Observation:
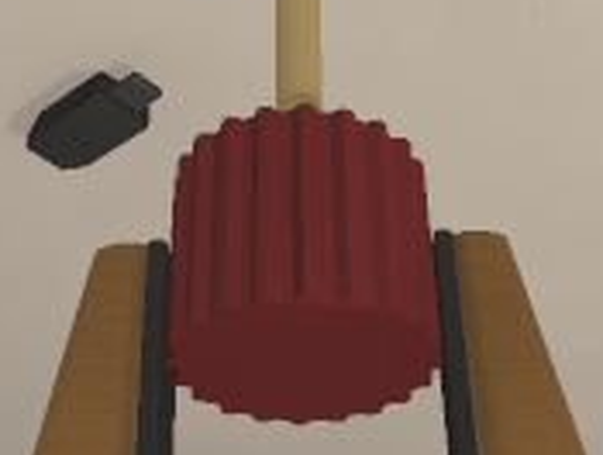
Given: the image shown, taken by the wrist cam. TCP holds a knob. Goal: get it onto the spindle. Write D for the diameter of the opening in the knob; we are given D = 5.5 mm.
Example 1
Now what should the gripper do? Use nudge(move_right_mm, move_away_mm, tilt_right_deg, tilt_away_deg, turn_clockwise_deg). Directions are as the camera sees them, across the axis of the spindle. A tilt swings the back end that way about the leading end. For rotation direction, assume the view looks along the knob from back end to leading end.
nudge(0.0, 0.0, 0, 0, 0)
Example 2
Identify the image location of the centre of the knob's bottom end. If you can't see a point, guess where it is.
(300, 184)
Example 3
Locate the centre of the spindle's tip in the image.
(298, 107)
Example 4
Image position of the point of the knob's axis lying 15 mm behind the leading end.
(302, 309)
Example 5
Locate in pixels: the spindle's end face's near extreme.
(298, 91)
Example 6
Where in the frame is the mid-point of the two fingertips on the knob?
(302, 259)
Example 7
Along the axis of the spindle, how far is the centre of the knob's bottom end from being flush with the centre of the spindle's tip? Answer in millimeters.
10 mm
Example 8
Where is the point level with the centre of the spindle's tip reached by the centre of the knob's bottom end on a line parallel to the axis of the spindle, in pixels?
(298, 107)
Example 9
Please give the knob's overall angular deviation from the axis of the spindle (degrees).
0.0
